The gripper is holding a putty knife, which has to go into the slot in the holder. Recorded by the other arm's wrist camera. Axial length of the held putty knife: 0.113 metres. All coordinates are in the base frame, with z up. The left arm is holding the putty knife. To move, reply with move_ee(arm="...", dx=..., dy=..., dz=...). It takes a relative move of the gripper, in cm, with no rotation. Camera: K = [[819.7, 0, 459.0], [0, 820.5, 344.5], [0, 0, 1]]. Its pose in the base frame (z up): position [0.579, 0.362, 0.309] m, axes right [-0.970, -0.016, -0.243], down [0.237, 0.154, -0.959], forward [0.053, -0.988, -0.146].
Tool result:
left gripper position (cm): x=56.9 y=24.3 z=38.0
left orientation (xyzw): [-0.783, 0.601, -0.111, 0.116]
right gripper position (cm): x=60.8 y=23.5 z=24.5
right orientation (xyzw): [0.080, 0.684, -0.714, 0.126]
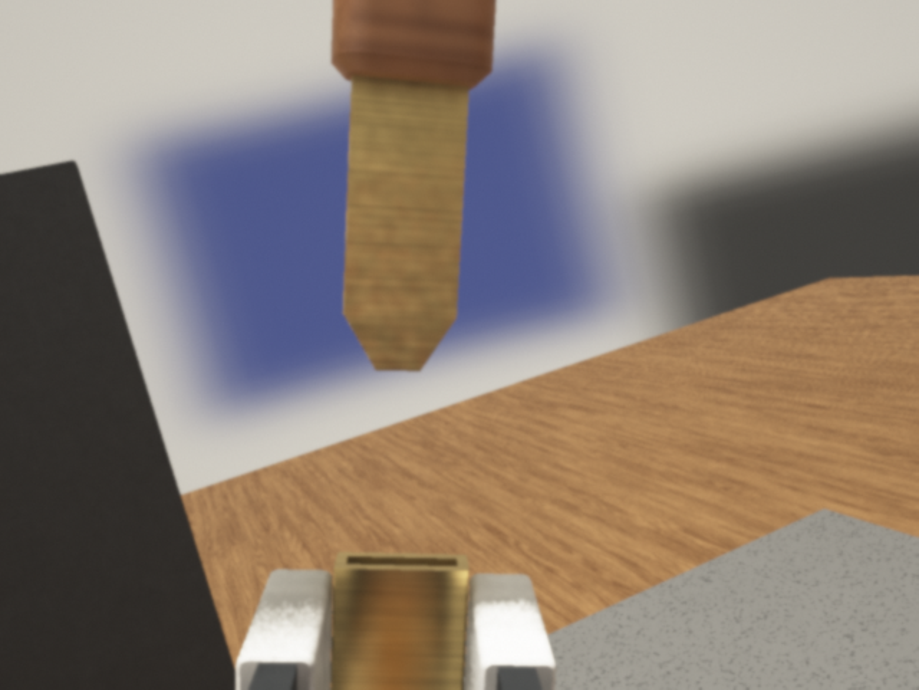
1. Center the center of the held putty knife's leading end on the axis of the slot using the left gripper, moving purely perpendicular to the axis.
move_ee(arm="left", dx=-0.1, dy=-0.7, dz=-0.1)
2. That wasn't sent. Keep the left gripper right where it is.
move_ee(arm="left", dx=0.0, dy=0.0, dz=0.0)
